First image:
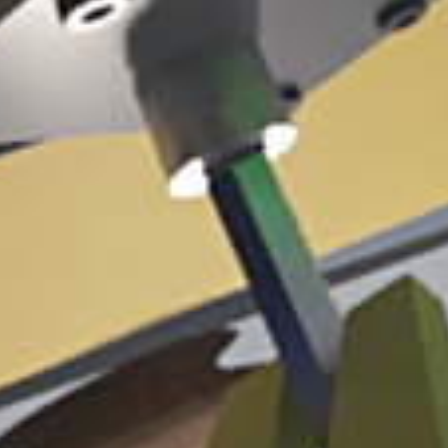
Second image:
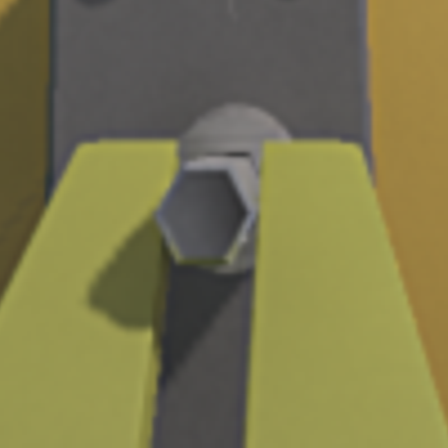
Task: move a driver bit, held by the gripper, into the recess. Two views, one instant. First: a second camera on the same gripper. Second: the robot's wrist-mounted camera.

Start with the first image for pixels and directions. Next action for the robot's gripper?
Tilt the driver bit's back end 2.3 degrees left and 5.7 degrees closer to the camera, pivoting on its tip. Roll it 2.2 degrees counterclockwise, as seen from its back end. Then push it straight in.
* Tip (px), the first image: [235, 165]
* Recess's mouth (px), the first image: [234, 161]
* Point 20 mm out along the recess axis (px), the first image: [332, 409]
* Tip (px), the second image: [227, 195]
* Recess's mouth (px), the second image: [228, 193]
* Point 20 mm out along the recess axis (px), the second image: [207, 239]
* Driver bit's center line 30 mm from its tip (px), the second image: [206, 213]
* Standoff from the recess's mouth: 0.4 mm
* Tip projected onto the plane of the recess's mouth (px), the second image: [228, 194]
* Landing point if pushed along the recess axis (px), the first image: [233, 161]
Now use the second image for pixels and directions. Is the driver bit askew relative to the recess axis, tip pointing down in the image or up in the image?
Down
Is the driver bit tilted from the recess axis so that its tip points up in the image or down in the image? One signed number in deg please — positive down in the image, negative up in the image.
6.1
